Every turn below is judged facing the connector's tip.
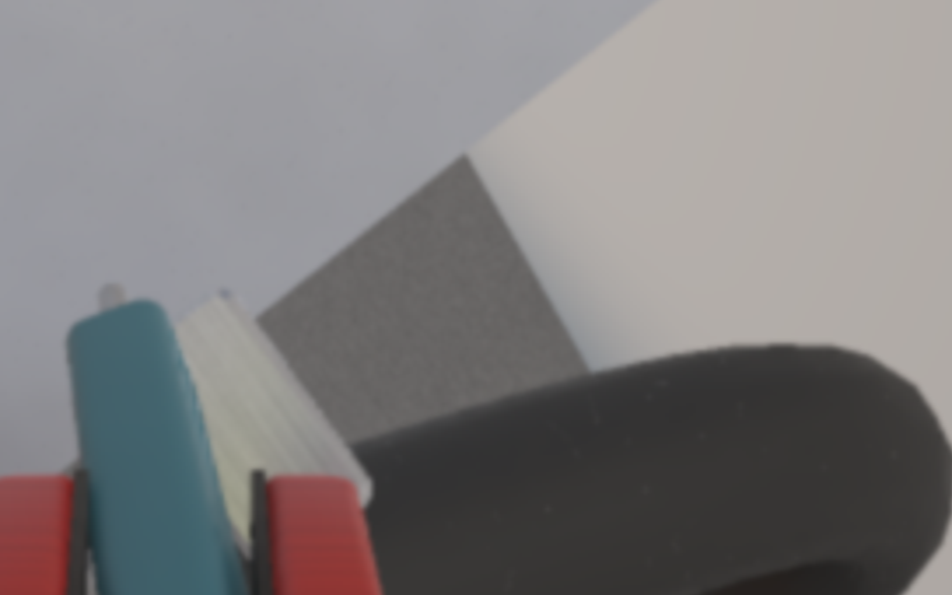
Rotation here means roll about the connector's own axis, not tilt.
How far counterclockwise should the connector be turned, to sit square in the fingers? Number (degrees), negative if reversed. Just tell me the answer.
19
